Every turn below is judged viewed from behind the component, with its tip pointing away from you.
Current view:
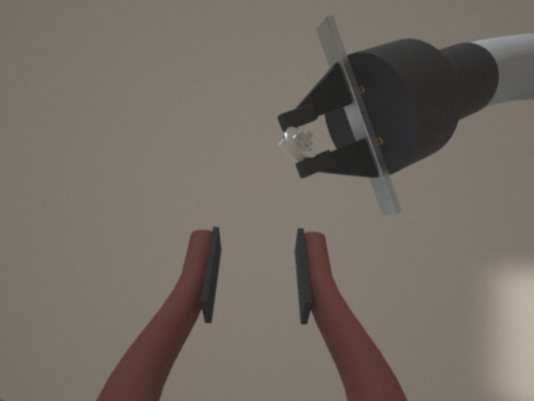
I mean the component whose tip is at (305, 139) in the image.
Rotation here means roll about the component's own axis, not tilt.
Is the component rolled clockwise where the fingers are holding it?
yes
